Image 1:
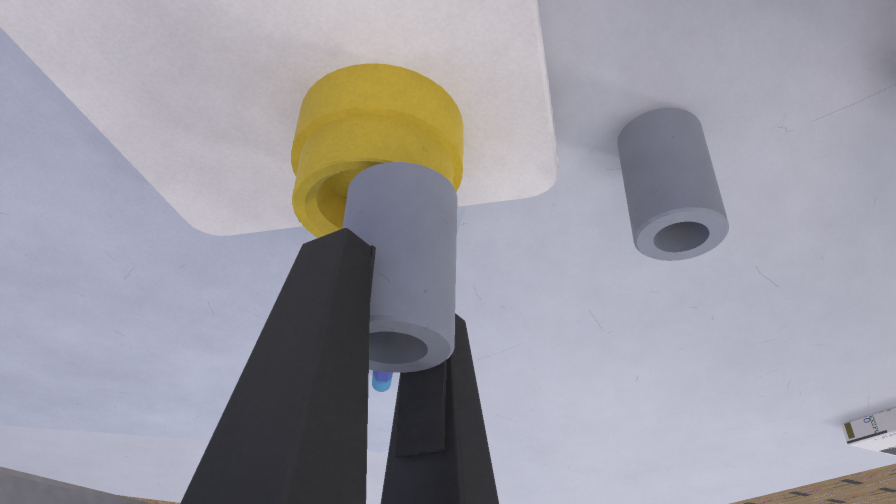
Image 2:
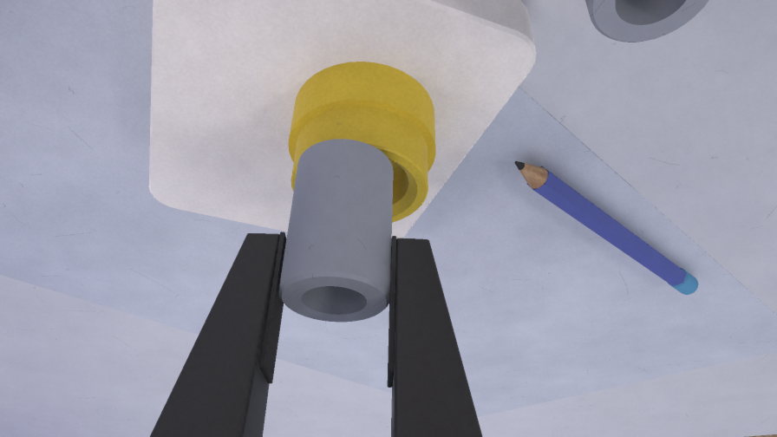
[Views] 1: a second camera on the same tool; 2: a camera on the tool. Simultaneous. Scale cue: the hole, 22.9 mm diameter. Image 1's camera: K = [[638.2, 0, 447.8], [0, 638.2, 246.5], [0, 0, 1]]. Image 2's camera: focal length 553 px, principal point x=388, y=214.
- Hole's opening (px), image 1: x=372, y=213
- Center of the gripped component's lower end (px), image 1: x=402, y=198
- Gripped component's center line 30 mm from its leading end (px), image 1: x=390, y=343
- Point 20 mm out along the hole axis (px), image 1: x=362, y=300
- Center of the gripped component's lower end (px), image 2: x=345, y=171
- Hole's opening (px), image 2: x=359, y=190
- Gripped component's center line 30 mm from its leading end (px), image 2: x=334, y=296
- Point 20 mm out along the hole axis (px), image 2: x=354, y=265
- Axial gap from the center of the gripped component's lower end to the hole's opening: 2.1 mm
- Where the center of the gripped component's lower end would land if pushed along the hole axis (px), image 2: x=346, y=163
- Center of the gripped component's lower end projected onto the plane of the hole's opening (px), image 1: x=403, y=190

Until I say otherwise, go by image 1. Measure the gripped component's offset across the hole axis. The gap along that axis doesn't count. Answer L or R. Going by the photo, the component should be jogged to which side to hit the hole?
L

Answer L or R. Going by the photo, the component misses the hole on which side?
R

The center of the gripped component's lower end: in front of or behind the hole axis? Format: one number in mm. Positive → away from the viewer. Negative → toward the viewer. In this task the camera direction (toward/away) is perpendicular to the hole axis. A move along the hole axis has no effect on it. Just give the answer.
-8.3

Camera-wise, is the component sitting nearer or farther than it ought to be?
nearer

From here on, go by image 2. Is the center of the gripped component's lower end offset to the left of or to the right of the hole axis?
Left

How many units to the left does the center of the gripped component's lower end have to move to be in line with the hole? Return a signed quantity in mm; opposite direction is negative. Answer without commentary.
-3.5

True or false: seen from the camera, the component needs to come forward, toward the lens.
False

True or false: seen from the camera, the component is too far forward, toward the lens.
True
